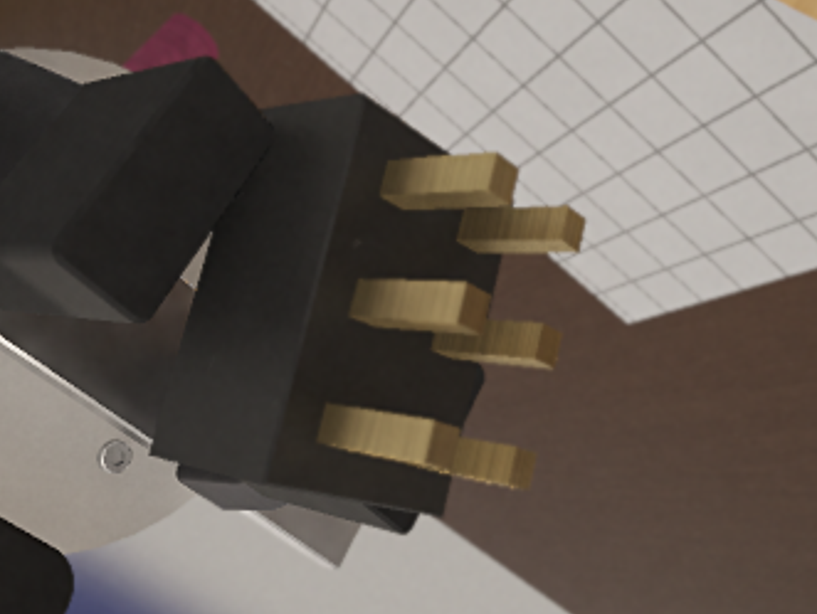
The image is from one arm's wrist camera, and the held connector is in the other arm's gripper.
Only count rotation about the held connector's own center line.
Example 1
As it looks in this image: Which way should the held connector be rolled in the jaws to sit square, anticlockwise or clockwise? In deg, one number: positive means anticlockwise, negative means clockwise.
-20
